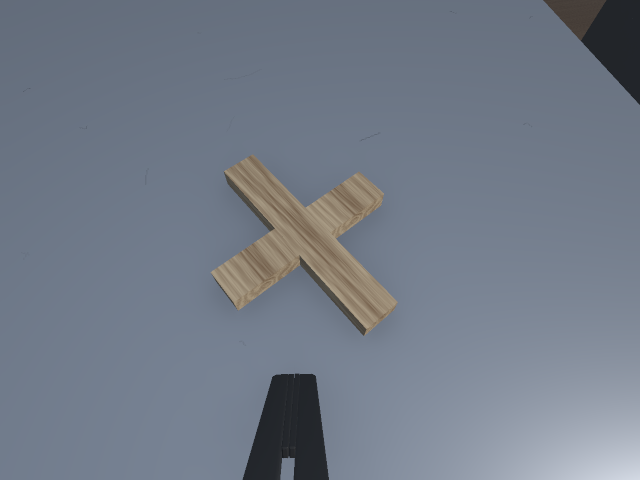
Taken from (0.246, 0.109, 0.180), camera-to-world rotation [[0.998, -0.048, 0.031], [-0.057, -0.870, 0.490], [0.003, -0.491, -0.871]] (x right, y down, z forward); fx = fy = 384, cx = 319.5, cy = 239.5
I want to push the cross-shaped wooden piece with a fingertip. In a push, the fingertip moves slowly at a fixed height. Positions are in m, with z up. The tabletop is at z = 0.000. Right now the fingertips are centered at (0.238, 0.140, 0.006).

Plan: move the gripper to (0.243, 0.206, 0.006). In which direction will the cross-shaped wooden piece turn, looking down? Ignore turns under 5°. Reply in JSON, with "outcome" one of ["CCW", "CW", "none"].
{"outcome": "none"}

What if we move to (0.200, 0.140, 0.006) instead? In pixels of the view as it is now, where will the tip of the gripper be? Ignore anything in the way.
(207, 382)

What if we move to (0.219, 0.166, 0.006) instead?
(253, 321)
